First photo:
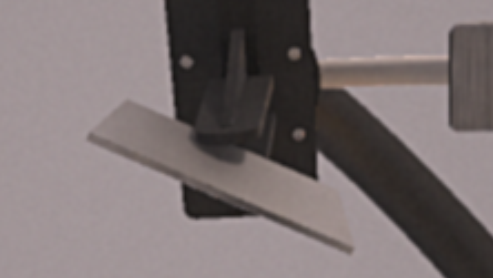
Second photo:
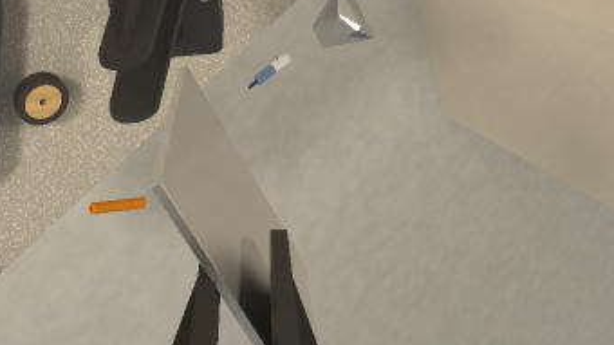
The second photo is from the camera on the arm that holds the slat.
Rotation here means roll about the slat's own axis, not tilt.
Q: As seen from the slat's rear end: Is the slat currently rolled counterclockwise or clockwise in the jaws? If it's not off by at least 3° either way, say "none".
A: counterclockwise
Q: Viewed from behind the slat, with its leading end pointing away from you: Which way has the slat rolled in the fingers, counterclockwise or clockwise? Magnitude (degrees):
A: 28° counterclockwise
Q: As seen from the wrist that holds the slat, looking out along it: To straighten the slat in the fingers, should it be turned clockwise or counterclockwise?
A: clockwise
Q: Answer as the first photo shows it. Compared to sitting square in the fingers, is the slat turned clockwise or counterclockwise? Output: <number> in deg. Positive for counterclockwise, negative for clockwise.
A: -28
